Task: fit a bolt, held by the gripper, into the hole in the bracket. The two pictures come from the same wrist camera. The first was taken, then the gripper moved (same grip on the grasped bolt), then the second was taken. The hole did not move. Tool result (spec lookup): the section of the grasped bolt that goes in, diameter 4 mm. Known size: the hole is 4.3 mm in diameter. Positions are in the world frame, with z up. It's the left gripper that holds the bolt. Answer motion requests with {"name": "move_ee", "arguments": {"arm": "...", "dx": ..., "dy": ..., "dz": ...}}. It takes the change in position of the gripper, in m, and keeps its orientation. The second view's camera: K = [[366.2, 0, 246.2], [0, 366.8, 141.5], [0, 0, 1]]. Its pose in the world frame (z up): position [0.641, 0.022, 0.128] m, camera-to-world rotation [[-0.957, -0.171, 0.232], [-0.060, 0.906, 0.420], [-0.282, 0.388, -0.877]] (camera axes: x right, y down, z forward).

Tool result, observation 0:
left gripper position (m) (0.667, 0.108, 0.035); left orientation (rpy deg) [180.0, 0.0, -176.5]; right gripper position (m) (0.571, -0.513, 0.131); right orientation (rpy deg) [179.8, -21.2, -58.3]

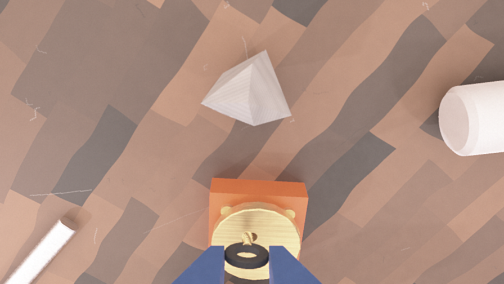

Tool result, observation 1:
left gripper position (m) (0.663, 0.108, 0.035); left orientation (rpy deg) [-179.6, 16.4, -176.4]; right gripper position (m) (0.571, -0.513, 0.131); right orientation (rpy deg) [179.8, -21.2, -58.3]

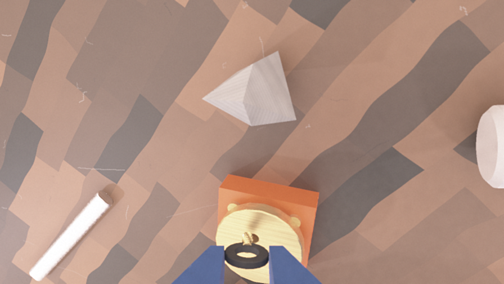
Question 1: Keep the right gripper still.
{"name": "move_ee", "arguments": {"arm": "right", "dx": 0.000, "dy": 0.000, "dz": 0.000}}
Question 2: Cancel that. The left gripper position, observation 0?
(0.667, 0.108, 0.035)
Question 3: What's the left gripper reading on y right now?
0.108
